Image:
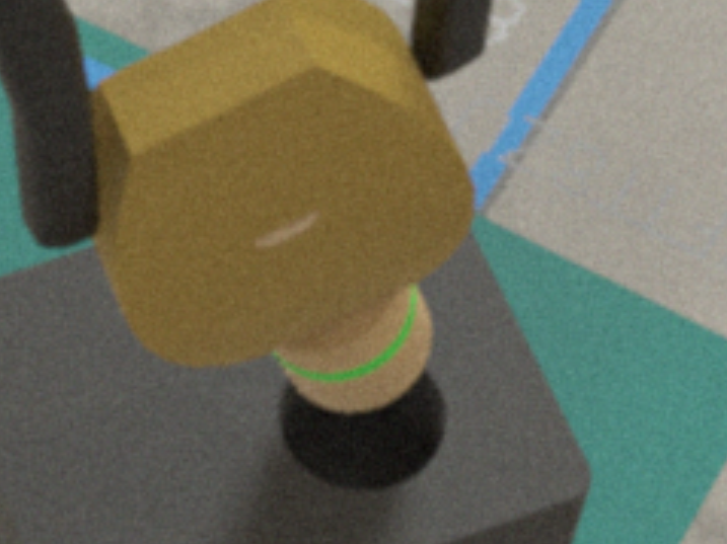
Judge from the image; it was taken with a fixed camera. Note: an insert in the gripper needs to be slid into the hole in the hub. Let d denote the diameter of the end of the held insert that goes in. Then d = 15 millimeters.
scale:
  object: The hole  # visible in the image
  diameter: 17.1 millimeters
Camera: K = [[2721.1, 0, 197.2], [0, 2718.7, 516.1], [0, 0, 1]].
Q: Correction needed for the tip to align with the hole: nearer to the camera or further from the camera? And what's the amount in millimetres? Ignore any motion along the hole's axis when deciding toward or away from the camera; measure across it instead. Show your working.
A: Tip at [356, 340], hole at [362, 415]
Gap along the axis ≈ 11.4 mm
Pushed straight in, it lands at [350, 395]
Its miss has a component of 18.4 px further from the camera
Scale that way ≈ 8.71 px/mm
Offset = 18.4 / 8.71 = 2.1 mm
So: 2.1 mm nearer

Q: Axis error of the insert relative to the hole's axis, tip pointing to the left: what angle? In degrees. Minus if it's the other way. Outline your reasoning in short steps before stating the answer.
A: Tip at [356, 340]
50 mm back along its center line: [239, 131]
If it were straight, that would be at [392, 40]
The difference has a component of 139.8 px to the left
At about 12.34 px/mm, that's 139.8 / 12.34 = 11.3 mm
Its upper end leans asin(11.3 / 50) = 13° that way, so its tip points to the right
So: -13

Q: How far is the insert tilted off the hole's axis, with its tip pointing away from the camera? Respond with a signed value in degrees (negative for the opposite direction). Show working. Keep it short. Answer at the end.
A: Tip at [356, 340]
50 mm back along its center line: [239, 131]
If it were straight, that would be at [392, 40]
The difference has a component of 92.4 px nearer to the camera
At about 10.3 px/mm, that's 92.4 / 10.3 = 9.0 mm
Its upper end leans asin(9.0 / 50) = 10° that way, so its tip points further from the camera
So: +10

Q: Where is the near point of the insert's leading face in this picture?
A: [351, 409]

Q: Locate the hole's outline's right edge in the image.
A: [446, 425]

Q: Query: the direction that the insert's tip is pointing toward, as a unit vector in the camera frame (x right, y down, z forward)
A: [0.24, 0.28, 0.93]
